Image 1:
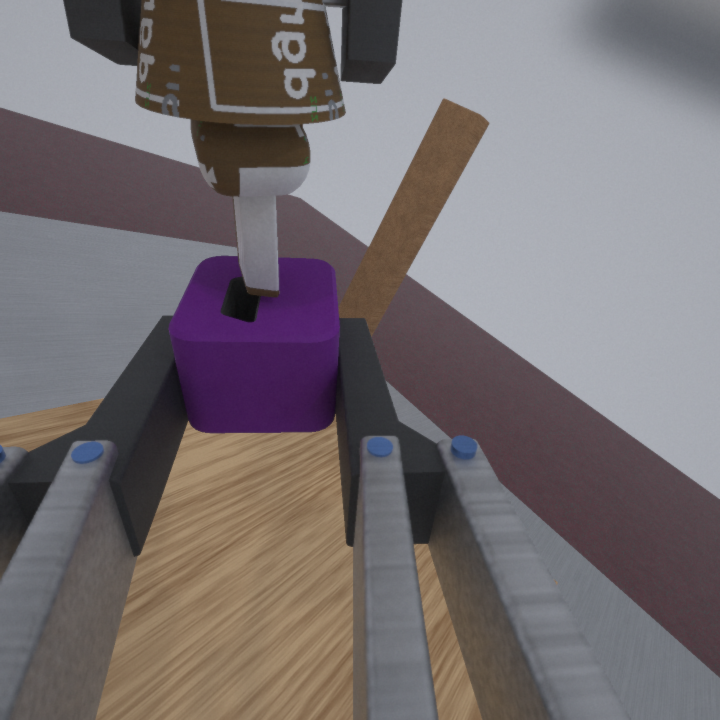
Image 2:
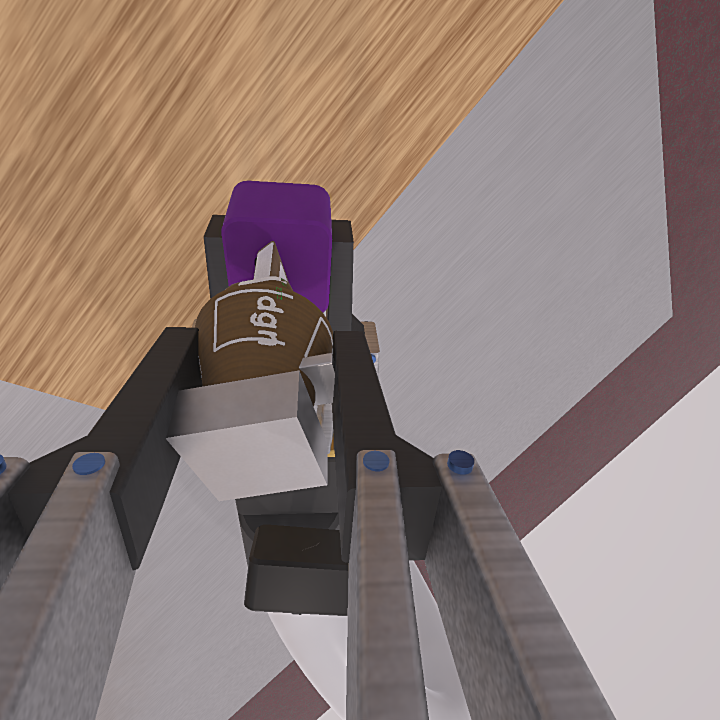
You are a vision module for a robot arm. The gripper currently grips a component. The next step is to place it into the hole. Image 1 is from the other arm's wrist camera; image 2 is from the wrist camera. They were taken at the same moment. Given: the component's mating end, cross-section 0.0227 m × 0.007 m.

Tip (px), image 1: (256, 277)
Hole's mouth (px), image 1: (243, 295)
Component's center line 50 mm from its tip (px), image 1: (239, 27)
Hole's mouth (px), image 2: (267, 278)
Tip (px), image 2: (274, 268)
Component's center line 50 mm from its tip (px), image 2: (263, 373)
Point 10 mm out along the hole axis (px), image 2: (265, 295)
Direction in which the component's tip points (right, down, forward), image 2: [-0.07, -0.71, 0.70]
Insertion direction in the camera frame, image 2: [-0.07, -0.71, 0.70]
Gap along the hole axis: 1.9 mm
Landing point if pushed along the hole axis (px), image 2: (274, 265)
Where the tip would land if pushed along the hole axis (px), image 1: (257, 284)
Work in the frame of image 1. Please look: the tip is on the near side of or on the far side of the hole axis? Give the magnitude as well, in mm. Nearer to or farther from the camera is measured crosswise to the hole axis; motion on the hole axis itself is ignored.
Far side, 5.2 mm
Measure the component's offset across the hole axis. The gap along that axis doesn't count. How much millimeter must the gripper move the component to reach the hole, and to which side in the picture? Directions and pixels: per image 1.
3.6 mm to the left
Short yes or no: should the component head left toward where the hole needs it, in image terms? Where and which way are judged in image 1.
Yes
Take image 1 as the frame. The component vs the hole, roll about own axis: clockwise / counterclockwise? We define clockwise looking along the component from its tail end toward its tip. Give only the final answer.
Counterclockwise
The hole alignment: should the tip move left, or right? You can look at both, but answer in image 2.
Left
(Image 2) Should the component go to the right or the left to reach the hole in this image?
The left
